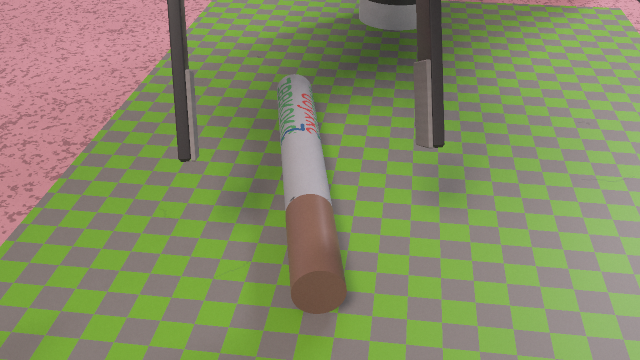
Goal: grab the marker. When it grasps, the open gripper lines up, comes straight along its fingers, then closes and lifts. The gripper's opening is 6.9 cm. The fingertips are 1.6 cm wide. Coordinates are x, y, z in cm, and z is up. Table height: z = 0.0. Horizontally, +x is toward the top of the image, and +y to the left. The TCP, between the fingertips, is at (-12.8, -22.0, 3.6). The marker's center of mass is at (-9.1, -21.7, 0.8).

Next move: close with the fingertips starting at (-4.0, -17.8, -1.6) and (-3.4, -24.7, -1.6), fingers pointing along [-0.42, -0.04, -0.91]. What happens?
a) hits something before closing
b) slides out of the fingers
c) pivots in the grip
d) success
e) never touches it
a
